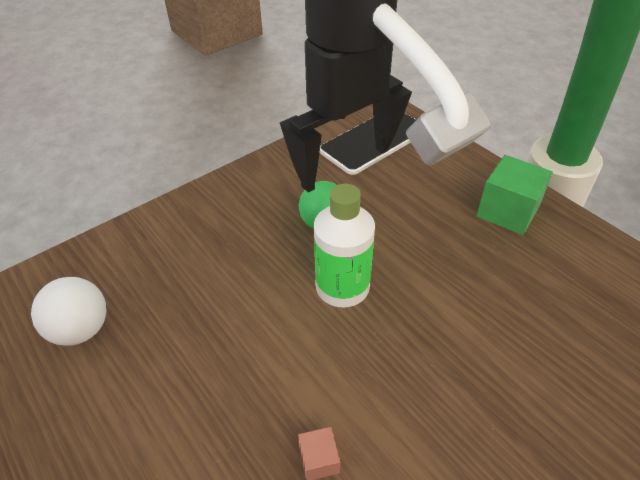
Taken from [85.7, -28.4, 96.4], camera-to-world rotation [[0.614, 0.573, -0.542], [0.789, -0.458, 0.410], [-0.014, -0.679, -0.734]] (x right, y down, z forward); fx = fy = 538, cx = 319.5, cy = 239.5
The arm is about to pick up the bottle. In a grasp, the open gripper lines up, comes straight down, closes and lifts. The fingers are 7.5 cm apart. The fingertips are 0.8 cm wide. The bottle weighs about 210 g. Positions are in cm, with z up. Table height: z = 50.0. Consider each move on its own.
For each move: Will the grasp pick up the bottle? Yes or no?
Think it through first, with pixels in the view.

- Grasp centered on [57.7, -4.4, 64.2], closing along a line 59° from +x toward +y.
Open fingertips: [302, 186] and [384, 179]
Their height above the table: 14.2 cm
Way in: clear.
Between the pads: nothing. They close 0.7 cm short of it.
Answer: No

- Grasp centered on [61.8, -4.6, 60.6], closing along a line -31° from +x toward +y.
Open fingertips: [362, 208] and [378, 268]
Their height above the table: 10.6 cm
Way in: a finger hits the bottle at [356, 186].
Answer: No

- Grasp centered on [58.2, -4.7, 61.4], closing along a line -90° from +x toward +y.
Open fingertips: [312, 227] and [375, 193]
Their height above the table: 11.4 cm
Way in: clear.
The fingers overlap it by 2.0 cm from their tips.
Width at the pads: 2.7 cm
Once gripped, the pads press on it head-on.
Weight: about 210 g
Center of mass: [343, 251], 0.0 cm horizontally from the middle of where it's gripped
The pads can hold that.
Answer: Yes

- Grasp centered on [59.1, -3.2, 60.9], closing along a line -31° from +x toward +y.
Open fingertips: [356, 185] and [370, 240]
Their height above the table: 10.9 cm
Way in: clear.
The fingers overlap it by 2.5 cm from their tips.
They meet a corner or a slope.
That's too steep for friction to hold.
Answer: No

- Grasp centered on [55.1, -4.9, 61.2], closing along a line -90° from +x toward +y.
Open fingertips: [290, 212] and [352, 179]
Their height above the table: 11.2 cm
Way in: clear.
Between the pads: nothing. They close 1.2 cm to the side of it.
Answer: No
